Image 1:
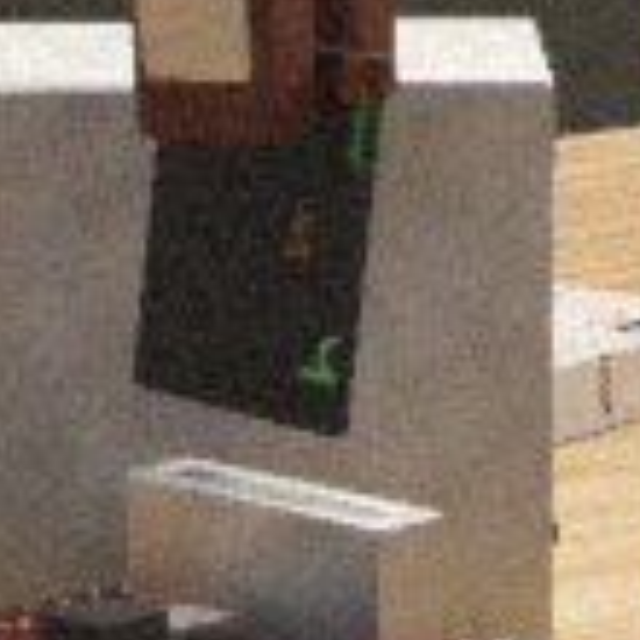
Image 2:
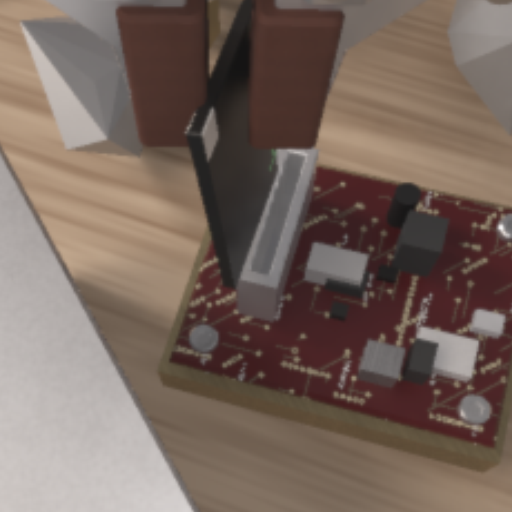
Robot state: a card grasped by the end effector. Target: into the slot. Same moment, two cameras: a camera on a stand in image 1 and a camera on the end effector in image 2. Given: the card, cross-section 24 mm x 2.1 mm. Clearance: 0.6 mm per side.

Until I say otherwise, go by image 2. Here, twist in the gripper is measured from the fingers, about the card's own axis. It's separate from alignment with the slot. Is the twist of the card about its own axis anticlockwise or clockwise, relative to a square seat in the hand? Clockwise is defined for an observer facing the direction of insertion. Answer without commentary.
Clockwise

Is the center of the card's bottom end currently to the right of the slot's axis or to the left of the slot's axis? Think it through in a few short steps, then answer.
Bottom at (251, 228), slot at (278, 210)
Gap along the axis ≈ 5.1 mm
Pushed straight in, it lands at (251, 245)
Its miss has a component of 25.8 px to the left
Scale that way ≈ 5.62 px/mm
Offset = 25.8 / 5.62 = 4.6 mm
Answer: Left

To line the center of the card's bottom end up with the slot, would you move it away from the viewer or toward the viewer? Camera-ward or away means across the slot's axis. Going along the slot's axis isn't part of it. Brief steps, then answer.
Image 2: bottom at (251, 228), slot at (278, 210)
Image 1: bottom at (237, 410), slot at (281, 489)
Let g be the gap along the axis, d the offset away from image 2's camera, and s the offset to the right in image 2
s ≈ -4.6 mm
In image 2 it looks -3.0 mm out along the axis: 0.58 g + 0.82 d + 0.03 s = -3.0
In image 1 it looks 6.6 mm out along the axis: 0.98 g - 0.11 d - 0.19 s = 6.6
Solving: g = 5.1 mm, d = -7.1 mm
Answer: Away

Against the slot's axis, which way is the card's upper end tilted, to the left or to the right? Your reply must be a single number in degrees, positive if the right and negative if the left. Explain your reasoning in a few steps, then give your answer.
Bottom at (251, 228)
30 mm back along its center line: (228, 69)
If it were straight, that would be at (253, 81)
The difference has a component of 25.3 px to the left
At about 8.23 px/mm, that's 25.3 / 8.23 = 3.1 mm
Its upper end leans asin(3.1 / 30) = 6° that way, so its bottom points to the right
Answer: -6

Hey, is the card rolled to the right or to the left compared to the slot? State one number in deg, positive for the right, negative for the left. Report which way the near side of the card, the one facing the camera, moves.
-1

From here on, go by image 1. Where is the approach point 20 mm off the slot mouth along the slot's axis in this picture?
(280, 253)

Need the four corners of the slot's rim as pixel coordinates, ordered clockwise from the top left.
(160, 469), (189, 463), (407, 510), (378, 517)

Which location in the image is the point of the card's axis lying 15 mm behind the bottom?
(255, 235)

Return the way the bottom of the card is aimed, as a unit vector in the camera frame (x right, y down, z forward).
[-0.09, 0.99, 0.12]

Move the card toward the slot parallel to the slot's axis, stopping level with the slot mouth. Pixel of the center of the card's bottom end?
(237, 469)

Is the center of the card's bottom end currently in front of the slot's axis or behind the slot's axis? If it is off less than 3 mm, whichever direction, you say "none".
Behind

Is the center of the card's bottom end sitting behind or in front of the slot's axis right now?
Behind
